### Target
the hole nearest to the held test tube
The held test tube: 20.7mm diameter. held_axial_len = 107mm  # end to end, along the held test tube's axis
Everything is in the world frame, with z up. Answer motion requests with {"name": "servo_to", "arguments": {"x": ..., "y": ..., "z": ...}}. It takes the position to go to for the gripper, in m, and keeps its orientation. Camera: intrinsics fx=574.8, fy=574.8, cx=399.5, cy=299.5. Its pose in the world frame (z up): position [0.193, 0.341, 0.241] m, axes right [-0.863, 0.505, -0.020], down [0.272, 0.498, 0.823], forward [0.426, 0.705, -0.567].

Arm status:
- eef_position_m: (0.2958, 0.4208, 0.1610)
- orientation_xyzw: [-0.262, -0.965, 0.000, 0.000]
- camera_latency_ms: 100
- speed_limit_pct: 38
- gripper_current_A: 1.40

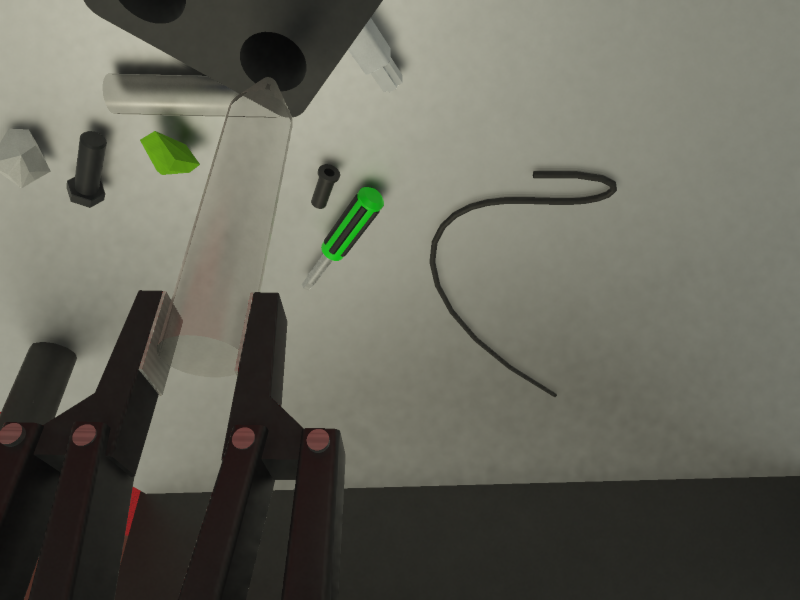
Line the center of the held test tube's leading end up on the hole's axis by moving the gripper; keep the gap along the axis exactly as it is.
{"name": "servo_to", "arguments": {"x": 0.2967, "y": 0.4211, "z": 0.1610}}
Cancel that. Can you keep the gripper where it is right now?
{"name": "servo_to", "arguments": {"x": 0.2958, "y": 0.4208, "z": 0.1610}}
